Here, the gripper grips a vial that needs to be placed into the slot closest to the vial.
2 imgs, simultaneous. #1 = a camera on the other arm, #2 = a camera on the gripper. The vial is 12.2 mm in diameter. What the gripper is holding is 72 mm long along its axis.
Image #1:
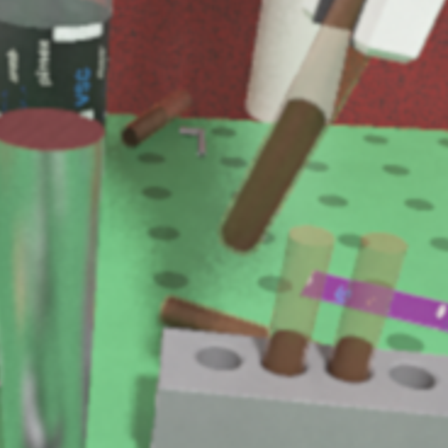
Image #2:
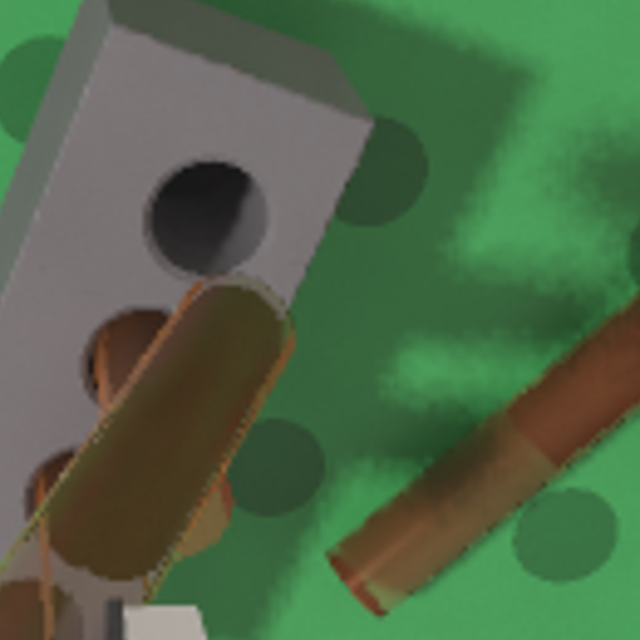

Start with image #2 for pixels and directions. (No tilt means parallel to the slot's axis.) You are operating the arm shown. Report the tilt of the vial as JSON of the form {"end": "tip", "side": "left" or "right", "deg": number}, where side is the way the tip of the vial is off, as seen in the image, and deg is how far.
{"end": "tip", "side": "right", "deg": 22.8}

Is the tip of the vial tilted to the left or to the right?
The tip is tilted to the right.

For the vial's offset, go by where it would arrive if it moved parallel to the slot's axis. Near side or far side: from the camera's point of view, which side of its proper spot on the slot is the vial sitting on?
Near side
